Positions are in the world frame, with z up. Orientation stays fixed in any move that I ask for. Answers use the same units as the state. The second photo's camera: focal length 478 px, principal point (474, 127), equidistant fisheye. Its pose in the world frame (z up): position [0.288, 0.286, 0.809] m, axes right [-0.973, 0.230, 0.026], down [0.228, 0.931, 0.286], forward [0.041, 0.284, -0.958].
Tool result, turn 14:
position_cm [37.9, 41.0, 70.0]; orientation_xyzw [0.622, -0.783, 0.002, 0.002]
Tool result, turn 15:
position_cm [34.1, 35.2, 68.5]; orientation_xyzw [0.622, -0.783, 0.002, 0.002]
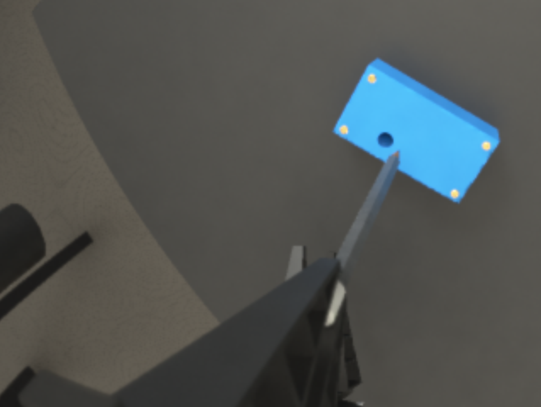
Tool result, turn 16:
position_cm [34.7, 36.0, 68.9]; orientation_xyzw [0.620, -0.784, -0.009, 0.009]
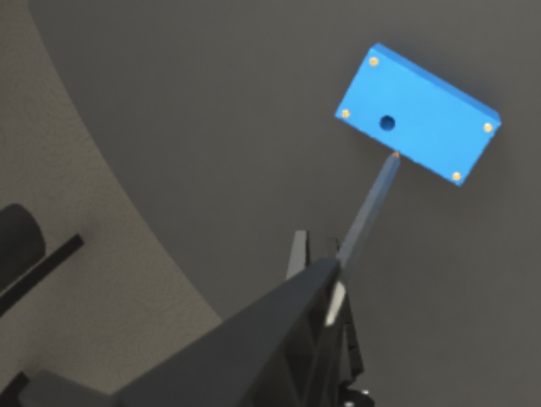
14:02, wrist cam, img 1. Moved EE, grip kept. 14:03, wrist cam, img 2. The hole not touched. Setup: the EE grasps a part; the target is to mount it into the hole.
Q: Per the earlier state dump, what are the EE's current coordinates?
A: [34.7, 36.0, 68.9]
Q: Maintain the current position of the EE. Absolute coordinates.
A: [34.7, 36.0, 68.9]
